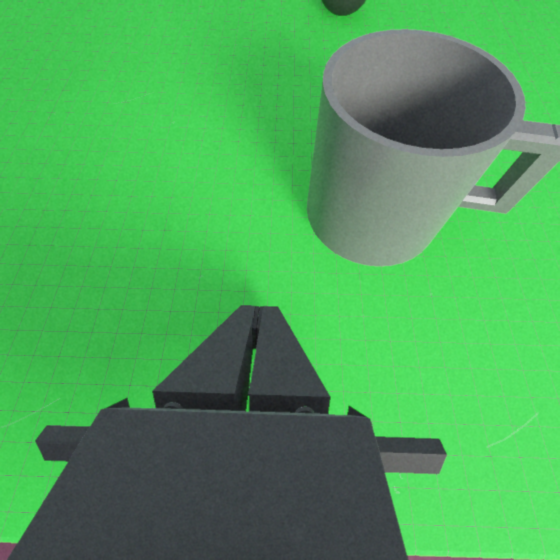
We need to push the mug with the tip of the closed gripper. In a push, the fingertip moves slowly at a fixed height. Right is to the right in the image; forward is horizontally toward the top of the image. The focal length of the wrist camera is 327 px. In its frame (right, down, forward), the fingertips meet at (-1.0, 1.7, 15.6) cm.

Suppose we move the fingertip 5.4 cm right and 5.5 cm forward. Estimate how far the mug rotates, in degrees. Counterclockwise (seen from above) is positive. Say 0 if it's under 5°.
0

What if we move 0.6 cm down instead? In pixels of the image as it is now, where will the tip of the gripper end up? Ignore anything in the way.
(260, 319)

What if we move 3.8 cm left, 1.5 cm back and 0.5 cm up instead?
(172, 344)
